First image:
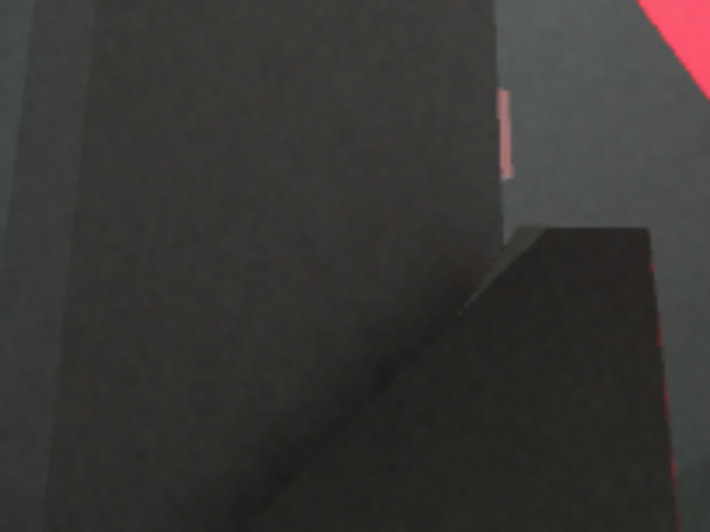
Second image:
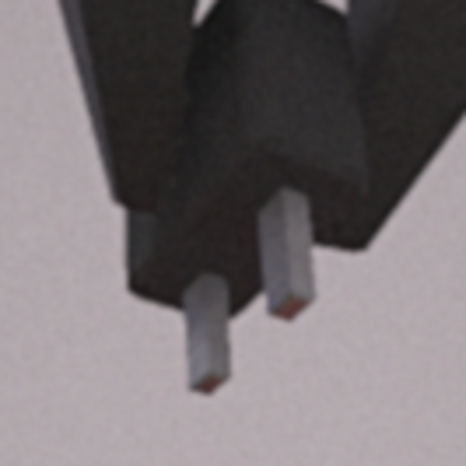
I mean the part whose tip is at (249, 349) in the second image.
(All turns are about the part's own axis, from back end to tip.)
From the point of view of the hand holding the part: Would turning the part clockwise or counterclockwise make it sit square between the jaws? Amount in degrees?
14° clockwise

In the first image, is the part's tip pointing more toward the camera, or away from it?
Away

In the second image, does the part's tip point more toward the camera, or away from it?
Toward

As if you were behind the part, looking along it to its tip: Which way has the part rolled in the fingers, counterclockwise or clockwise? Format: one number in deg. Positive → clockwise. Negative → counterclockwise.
-14

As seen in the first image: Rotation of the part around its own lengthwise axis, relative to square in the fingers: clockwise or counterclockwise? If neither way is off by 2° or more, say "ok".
Counterclockwise
